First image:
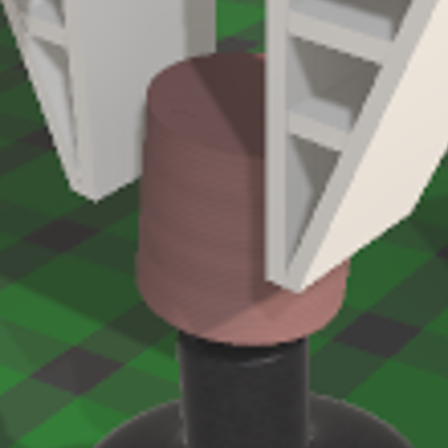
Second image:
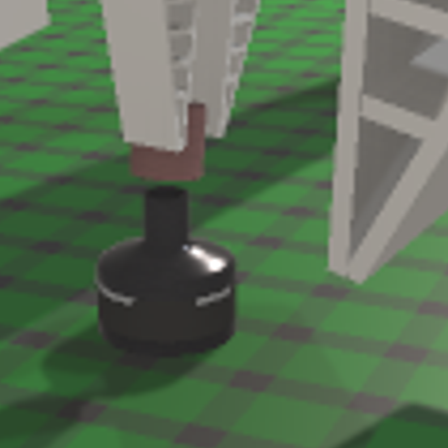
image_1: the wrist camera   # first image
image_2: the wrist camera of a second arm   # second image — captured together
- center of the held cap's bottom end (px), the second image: (165, 175)
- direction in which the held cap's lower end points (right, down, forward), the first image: [-0.08, 0.80, 0.59]
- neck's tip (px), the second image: (165, 192)
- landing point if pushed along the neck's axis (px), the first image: (241, 328)
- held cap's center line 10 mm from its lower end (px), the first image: (251, 179)
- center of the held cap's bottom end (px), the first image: (240, 284)
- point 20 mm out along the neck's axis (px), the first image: (232, 103)
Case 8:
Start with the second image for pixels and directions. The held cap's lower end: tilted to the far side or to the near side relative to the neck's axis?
near side
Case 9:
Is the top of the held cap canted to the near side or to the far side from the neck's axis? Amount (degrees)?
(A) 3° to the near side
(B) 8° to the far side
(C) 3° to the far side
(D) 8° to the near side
B
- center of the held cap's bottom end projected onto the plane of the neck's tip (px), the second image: (166, 192)
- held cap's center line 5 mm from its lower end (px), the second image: (167, 153)
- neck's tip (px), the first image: (242, 327)
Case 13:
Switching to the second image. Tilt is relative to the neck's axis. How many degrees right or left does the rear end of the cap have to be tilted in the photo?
4° left.
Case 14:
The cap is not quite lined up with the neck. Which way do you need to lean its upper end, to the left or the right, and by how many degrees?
To the left, 4°
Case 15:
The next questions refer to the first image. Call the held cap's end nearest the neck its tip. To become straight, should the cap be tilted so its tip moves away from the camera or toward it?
It should be tilted so its tip moves toward the camera.
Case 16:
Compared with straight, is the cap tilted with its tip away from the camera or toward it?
It's tilted with its tip away from the camera.
